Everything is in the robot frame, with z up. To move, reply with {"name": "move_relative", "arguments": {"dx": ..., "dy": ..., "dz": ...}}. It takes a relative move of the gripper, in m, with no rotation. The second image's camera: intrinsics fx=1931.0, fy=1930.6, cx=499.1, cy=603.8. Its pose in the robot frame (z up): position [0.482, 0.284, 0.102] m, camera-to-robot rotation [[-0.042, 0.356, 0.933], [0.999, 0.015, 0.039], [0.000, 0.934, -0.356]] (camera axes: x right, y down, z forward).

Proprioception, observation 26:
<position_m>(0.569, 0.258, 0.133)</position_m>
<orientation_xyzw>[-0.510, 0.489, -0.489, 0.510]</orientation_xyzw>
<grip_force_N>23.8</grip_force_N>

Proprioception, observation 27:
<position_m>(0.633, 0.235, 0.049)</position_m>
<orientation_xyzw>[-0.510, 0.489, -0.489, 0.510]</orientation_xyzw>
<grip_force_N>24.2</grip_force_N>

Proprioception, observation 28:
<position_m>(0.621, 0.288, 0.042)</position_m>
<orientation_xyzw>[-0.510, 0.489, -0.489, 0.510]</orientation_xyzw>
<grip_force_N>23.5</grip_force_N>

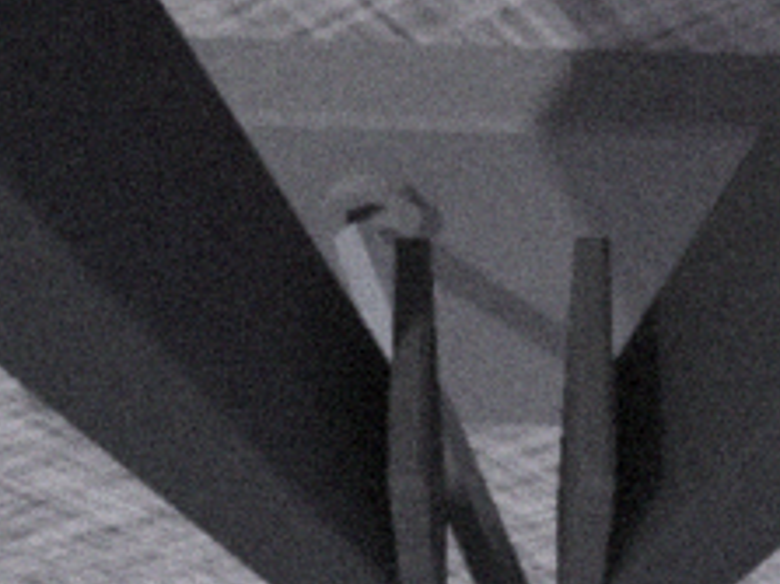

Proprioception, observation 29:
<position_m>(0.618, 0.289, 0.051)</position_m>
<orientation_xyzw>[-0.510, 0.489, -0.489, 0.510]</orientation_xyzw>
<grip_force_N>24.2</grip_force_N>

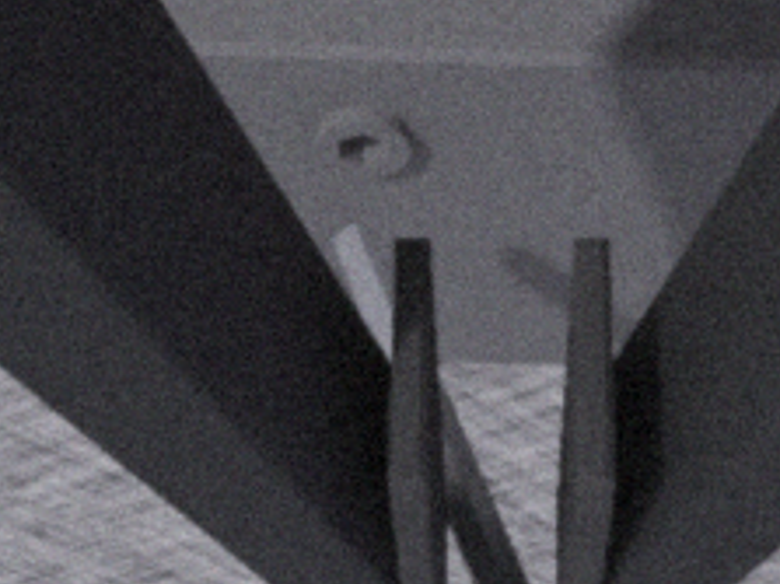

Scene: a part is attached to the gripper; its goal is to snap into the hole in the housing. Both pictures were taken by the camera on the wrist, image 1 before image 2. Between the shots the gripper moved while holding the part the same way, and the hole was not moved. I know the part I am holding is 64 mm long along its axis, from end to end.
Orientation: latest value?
[-0.510, 0.489, -0.489, 0.510]
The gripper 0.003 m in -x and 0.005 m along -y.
{"name": "move_relative", "arguments": {"dx": -0.003, "dy": -0.005, "dz": 0.000}}
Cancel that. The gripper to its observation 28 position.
{"name": "move_relative", "arguments": {"dx": 0.003, "dy": -0.001, "dz": -0.009}}
